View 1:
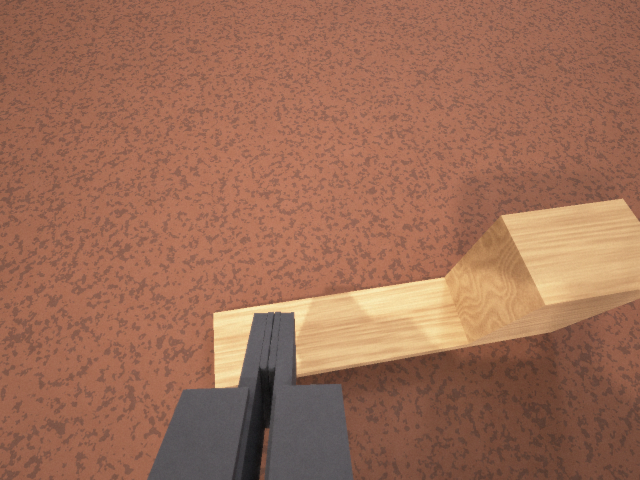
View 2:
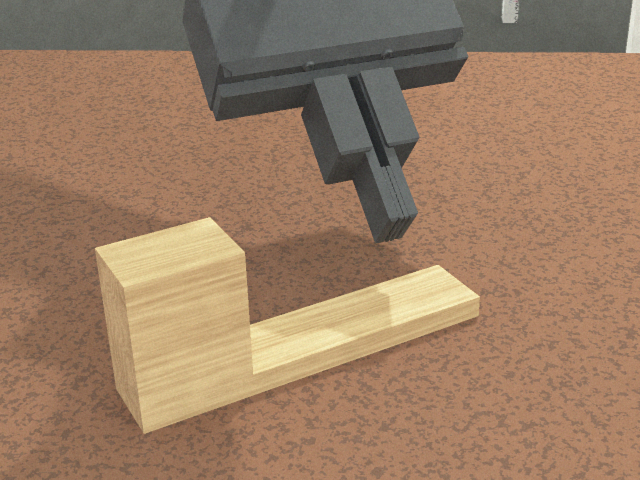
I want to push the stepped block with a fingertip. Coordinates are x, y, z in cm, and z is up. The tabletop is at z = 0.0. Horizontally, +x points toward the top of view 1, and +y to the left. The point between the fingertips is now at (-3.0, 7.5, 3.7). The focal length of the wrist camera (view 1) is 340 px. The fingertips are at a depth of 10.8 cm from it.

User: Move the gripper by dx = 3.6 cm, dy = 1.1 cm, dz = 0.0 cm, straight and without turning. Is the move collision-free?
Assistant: Yes

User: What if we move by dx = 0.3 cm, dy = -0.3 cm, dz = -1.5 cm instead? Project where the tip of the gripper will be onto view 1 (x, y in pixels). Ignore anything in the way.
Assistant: (289, 339)

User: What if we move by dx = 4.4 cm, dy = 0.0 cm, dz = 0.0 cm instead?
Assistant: (283, 220)
